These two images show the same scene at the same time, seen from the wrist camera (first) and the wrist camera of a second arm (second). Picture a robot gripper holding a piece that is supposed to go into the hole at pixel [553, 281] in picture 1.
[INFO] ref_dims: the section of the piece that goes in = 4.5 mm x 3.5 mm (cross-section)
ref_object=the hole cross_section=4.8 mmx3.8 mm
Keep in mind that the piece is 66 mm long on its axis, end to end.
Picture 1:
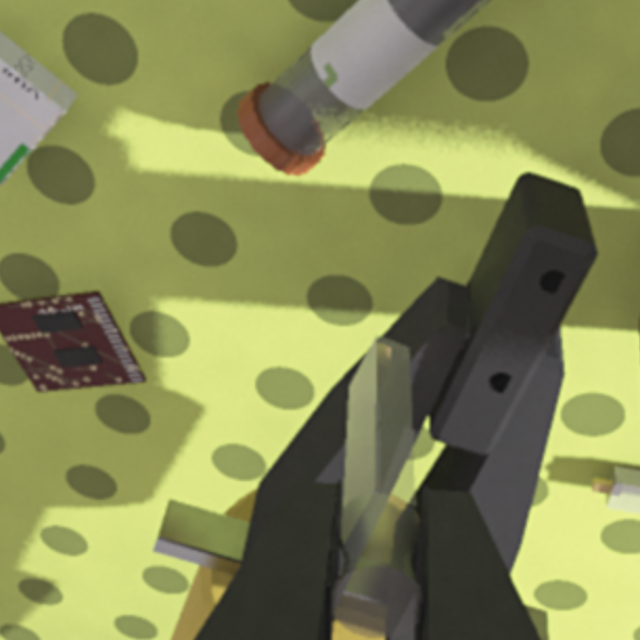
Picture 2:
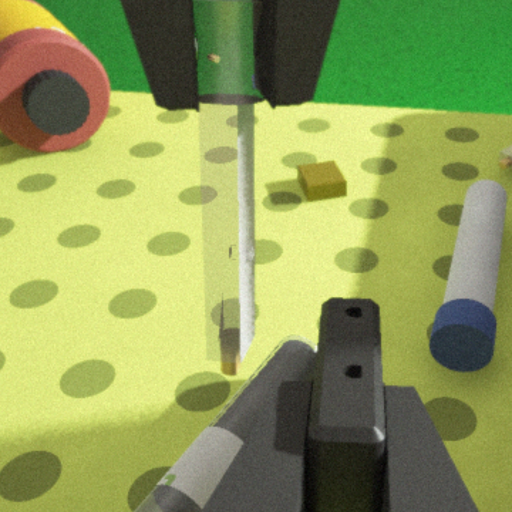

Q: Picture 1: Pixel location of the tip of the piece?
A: x=379, y=353
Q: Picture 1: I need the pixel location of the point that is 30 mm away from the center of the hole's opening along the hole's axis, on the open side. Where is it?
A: x=571, y=380
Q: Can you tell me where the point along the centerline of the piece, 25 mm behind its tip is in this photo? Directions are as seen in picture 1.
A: x=378, y=427
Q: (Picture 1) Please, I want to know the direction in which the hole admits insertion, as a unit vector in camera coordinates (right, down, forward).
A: [0.08, -0.56, 0.83]
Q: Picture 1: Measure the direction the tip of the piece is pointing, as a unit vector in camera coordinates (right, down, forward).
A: [0.04, -0.49, 0.87]
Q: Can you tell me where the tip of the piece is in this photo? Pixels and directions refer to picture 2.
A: x=232, y=370
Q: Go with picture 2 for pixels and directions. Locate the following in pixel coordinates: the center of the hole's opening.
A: x=355, y=312
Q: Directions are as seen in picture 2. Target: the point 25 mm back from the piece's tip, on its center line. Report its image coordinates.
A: x=230, y=248
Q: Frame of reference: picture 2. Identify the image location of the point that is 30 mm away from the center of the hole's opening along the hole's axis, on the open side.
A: x=361, y=184
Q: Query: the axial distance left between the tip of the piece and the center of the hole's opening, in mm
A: 0
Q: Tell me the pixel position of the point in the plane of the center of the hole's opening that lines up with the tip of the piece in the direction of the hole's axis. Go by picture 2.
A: x=232, y=371
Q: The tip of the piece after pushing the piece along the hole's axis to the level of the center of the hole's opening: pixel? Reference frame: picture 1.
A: x=379, y=352
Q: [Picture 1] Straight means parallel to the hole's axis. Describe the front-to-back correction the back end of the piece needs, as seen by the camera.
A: Leaning away from the camera
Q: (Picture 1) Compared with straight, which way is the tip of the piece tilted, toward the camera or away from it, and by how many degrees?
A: Away from the camera, 4.3°
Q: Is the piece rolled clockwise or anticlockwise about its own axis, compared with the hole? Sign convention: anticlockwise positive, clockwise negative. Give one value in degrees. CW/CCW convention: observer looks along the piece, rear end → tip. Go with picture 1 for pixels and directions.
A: -5.4
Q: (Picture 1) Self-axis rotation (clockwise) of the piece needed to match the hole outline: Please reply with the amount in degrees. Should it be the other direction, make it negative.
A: -5.4
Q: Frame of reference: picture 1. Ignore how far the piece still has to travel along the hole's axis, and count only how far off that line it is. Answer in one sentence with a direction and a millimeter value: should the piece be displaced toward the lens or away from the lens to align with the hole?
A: It should be displaced 13 mm toward the lens.
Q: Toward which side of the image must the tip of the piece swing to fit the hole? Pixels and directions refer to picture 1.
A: Right
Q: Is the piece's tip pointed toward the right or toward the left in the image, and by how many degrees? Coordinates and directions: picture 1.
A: Toward the left, 2.6°
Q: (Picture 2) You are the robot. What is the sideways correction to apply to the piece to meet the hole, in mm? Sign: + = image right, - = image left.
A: +25 mm
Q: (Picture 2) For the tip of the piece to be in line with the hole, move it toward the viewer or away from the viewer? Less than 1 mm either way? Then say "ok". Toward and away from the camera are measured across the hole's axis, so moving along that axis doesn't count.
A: Away
